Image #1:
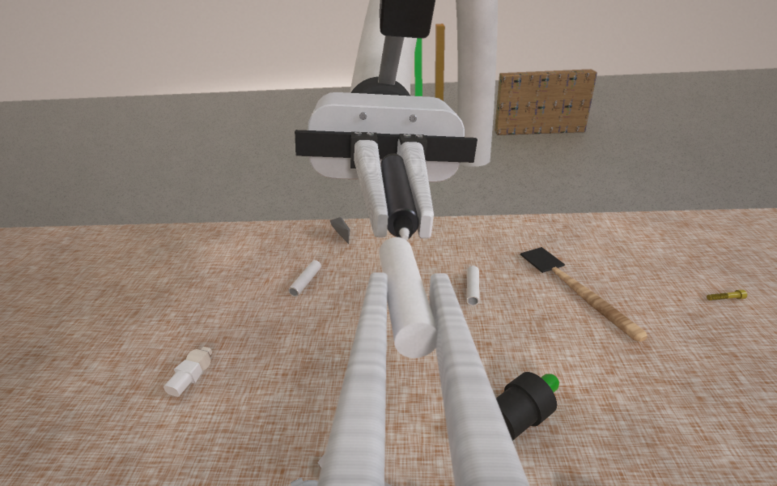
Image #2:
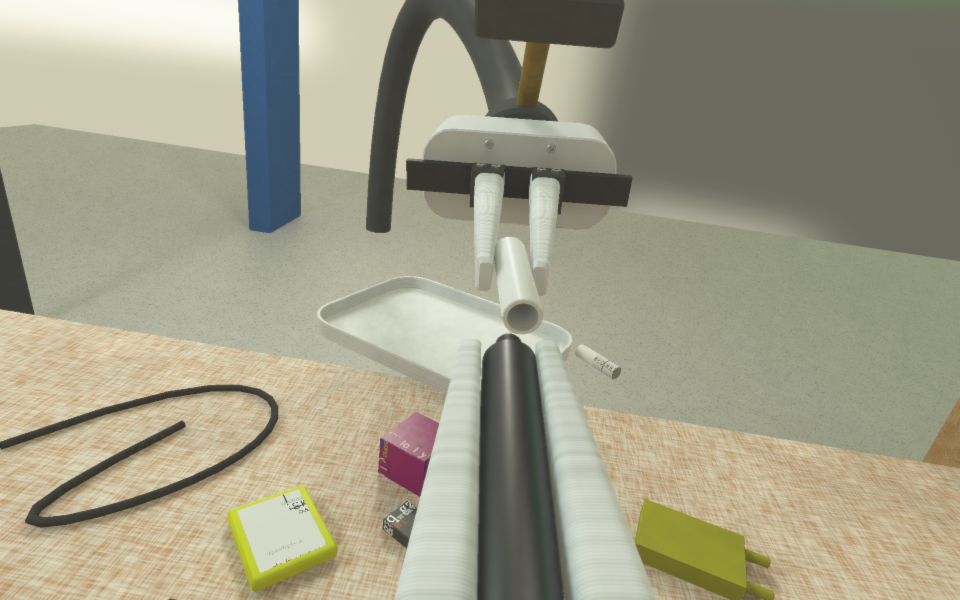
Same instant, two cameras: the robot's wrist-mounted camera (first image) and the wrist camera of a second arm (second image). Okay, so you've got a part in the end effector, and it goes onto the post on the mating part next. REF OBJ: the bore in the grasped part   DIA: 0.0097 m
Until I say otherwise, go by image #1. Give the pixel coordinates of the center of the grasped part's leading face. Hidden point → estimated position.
[395, 251]
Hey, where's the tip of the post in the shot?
[405, 238]
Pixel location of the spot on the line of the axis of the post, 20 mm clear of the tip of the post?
[409, 263]
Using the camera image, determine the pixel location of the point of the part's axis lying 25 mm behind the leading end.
[404, 287]
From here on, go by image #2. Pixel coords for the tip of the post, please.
[508, 334]
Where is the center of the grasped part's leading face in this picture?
[522, 317]
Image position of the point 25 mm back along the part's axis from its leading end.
[515, 281]
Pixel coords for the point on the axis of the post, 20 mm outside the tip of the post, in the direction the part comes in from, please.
[507, 302]
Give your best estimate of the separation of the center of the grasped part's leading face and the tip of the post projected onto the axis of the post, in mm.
10.9
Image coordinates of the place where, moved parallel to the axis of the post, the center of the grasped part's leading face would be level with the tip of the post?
[524, 336]
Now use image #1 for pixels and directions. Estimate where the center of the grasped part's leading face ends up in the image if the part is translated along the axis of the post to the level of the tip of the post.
[393, 238]
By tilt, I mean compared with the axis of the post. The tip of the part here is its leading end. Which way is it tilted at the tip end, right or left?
left
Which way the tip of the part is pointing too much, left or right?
It points too much to the left.
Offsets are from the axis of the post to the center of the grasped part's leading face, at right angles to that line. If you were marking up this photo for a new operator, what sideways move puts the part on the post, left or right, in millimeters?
Right, 4.7 mm
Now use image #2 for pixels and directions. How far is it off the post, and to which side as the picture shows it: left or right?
4.6 mm to the right
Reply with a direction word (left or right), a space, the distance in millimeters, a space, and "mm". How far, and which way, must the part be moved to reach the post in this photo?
left 4.6 mm
